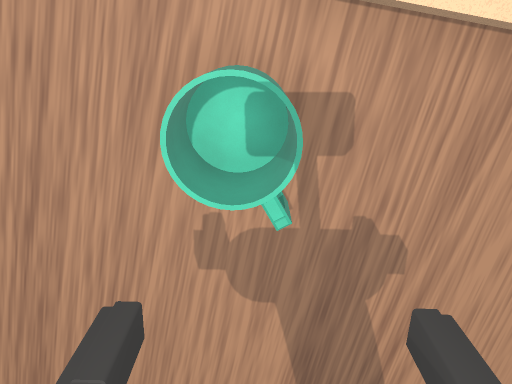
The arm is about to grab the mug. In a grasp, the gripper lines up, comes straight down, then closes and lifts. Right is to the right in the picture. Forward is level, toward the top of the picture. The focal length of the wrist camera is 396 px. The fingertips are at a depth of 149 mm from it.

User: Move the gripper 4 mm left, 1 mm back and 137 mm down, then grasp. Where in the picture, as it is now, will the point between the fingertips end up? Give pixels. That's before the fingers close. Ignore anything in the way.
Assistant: [261, 199]

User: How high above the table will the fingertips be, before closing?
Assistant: 52 mm

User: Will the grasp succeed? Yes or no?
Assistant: Yes

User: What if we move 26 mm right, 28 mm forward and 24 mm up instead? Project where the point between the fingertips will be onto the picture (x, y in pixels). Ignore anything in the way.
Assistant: [368, 297]

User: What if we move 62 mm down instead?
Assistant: [270, 247]

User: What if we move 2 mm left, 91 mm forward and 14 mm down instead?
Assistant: [274, 69]

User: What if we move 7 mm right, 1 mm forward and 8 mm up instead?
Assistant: [297, 335]
